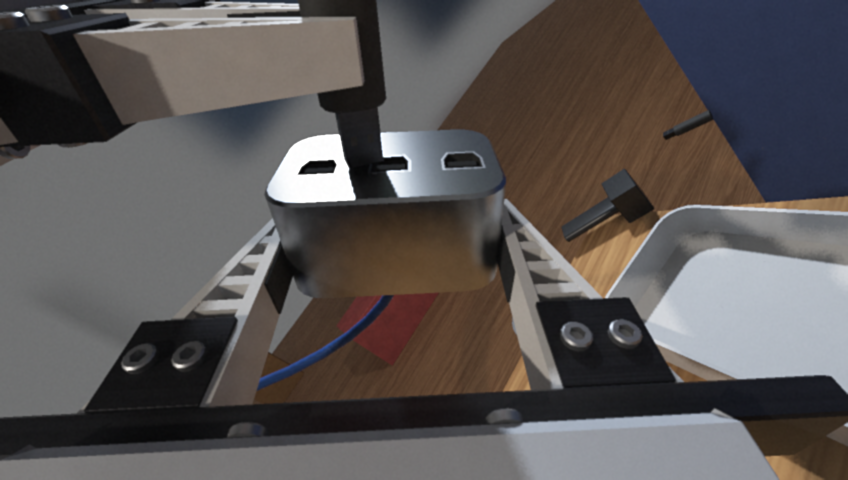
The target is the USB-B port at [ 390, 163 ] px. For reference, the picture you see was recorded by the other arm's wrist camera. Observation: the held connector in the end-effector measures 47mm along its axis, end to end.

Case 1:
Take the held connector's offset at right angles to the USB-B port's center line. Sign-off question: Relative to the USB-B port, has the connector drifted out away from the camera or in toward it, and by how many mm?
Out away from the camera, 1 mm
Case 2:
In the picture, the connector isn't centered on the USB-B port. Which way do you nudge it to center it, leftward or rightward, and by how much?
Rightward, 6 mm
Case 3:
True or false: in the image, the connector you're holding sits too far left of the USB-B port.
True
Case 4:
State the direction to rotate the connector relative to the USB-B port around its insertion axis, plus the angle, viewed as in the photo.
clockwise, 19°
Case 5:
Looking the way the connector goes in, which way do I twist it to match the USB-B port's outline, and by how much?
Clockwise, 19°
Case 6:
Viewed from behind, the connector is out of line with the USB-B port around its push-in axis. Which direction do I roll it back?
Clockwise
